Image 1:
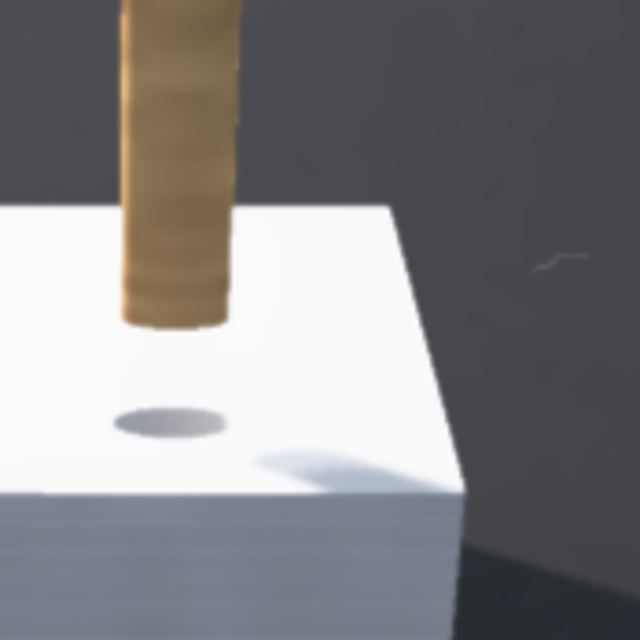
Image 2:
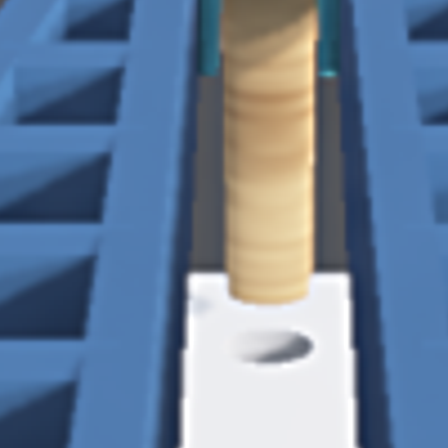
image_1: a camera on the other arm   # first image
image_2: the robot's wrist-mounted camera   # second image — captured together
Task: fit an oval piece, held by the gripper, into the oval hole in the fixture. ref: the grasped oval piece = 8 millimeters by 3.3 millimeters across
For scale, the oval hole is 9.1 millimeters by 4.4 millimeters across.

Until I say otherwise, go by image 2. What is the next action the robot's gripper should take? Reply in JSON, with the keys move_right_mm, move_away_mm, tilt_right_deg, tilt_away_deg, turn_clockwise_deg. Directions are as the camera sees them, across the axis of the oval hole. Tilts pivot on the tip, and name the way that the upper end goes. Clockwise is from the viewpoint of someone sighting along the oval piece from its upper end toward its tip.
{"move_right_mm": 0.0, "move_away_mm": 0.2, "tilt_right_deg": 0, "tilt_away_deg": 0, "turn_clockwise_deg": 0}
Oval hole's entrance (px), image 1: (172, 422)
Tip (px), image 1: (174, 319)
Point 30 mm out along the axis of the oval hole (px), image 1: (180, 52)
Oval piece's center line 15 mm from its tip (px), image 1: (178, 133)
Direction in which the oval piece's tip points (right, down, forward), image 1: [-0.01, 0.91, 0.42]
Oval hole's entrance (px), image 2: (268, 346)
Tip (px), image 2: (268, 292)
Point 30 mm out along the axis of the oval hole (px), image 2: (268, 143)
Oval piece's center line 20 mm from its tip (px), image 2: (268, 154)
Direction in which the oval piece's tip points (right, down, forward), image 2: [0.00, 0.74, 0.67]
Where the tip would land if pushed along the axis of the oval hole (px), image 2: (268, 348)
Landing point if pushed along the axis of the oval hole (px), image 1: (172, 420)
